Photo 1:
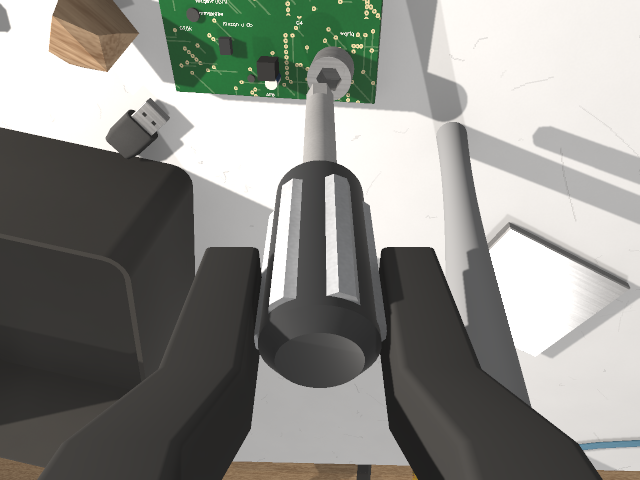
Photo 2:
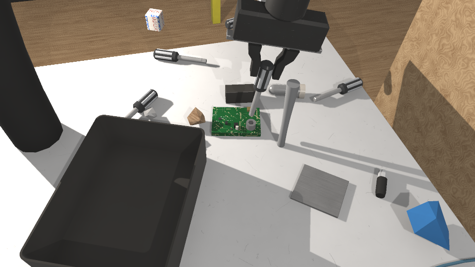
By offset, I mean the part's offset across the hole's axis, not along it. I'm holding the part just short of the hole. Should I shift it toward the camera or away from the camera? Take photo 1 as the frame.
I should shift it away from the camera.

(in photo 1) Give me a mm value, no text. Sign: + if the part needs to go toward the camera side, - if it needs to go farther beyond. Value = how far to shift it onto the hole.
-1.0

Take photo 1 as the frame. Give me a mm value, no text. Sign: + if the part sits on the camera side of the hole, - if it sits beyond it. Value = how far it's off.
1.0

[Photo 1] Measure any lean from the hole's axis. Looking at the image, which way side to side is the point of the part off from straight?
Left

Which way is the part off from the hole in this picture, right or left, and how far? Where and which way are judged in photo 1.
Left, 1.2 mm
